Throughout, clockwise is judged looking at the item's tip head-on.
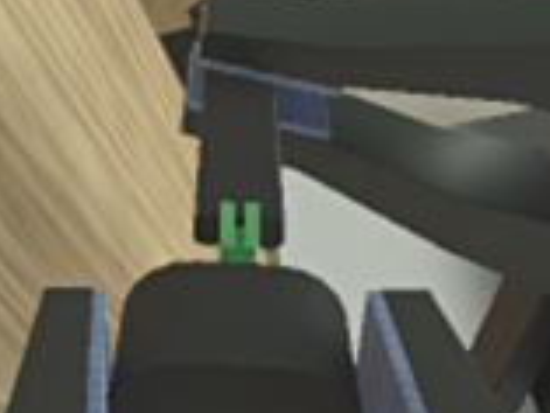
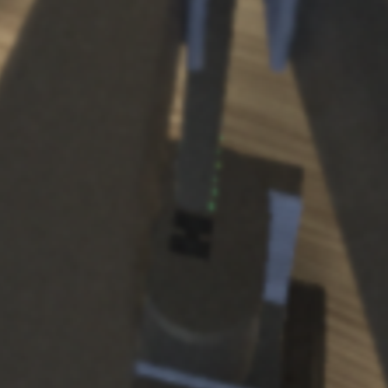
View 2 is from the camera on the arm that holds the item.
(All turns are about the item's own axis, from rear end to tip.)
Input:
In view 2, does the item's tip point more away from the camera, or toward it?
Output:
Away
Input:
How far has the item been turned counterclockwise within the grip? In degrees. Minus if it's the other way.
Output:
11
